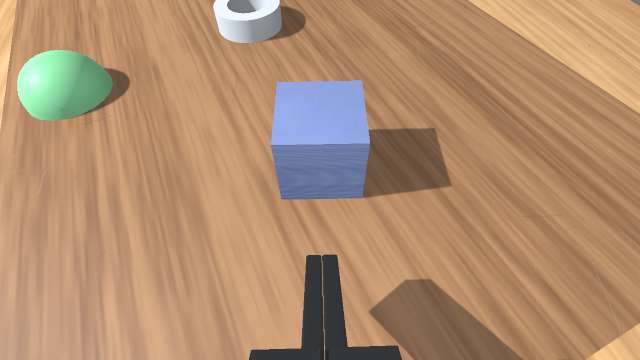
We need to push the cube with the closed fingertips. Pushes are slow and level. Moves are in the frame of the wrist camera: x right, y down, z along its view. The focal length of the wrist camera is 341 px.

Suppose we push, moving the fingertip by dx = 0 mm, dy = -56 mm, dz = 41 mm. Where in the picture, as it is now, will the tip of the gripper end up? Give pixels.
(320, 143)

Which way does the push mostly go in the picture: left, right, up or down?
up

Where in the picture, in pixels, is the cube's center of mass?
(320, 141)

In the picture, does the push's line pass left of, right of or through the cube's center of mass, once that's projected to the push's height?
Through it

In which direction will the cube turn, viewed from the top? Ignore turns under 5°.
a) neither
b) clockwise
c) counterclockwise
a

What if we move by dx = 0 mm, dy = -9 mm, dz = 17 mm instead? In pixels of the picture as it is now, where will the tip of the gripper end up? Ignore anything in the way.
(322, 246)

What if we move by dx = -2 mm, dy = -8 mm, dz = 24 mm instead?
(318, 244)
